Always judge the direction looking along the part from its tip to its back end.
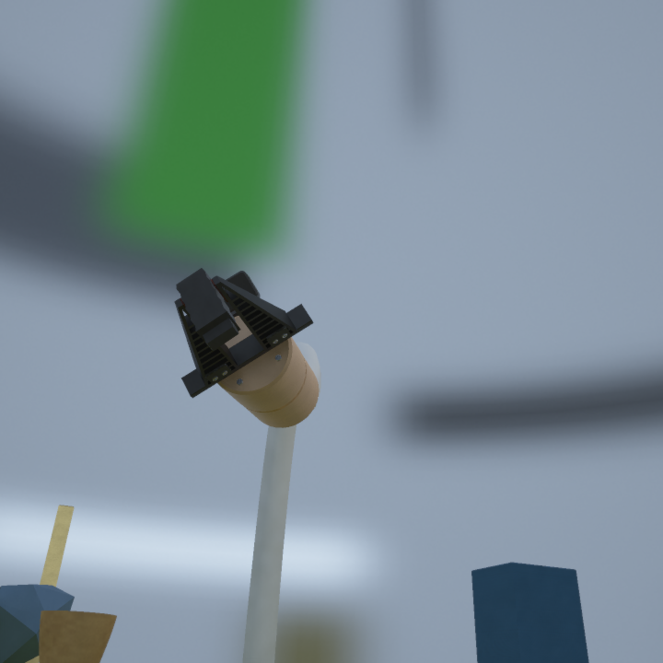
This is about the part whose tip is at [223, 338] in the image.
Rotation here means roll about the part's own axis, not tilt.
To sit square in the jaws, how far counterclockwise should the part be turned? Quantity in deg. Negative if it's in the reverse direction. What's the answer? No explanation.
-2
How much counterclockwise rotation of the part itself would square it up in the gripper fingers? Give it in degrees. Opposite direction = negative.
-2
